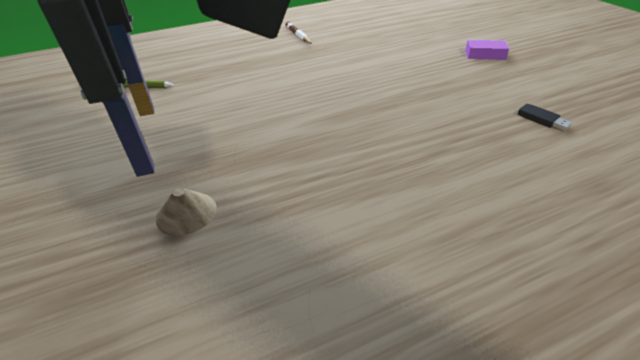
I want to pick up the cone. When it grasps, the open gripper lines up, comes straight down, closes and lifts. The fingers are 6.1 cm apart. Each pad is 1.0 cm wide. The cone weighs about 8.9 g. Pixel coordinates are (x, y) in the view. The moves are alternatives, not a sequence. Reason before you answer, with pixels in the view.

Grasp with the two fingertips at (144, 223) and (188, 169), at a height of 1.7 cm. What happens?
Way in: clear.
The fingers overlap it by 0.3 cm from their tips.
They meet a corner or a slope.
That's too steep for friction to hold.
Answer: It slips out as the fingers close.

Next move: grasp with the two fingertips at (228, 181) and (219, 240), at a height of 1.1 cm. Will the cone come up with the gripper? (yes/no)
Way in: clear.
Between the pads: nothing. They close 1.3 cm to the side of it.
Answer: no
